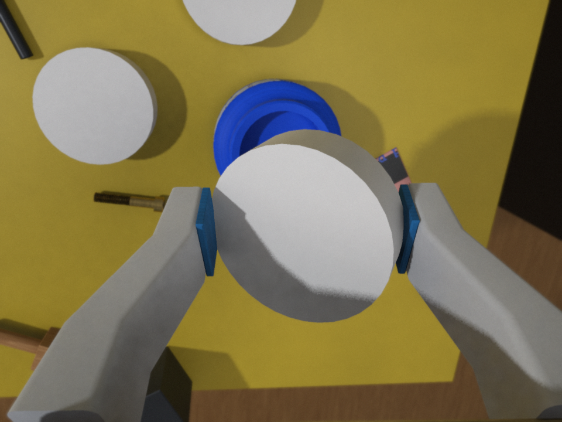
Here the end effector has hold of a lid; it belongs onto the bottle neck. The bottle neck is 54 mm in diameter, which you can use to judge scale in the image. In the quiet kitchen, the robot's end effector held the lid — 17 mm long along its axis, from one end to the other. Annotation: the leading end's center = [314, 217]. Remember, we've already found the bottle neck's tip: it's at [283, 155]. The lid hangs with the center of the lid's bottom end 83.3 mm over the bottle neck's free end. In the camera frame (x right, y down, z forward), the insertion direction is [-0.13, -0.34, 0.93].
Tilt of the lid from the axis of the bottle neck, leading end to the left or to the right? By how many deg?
Right, 32°
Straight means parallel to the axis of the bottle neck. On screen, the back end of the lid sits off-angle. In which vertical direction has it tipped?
Down
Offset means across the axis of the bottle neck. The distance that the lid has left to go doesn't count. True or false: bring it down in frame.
False
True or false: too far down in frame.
True
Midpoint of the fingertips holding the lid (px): [304, 212]
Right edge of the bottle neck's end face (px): [333, 153]
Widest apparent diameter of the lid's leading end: 179 px
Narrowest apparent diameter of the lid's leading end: 151 px
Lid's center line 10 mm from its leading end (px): [302, 230]
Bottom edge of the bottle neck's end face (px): [283, 203]
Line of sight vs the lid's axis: 33°
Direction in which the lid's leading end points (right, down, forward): [0.42, -0.40, 0.82]
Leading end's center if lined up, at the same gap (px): [317, 211]
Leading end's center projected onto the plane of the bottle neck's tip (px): [280, 159]
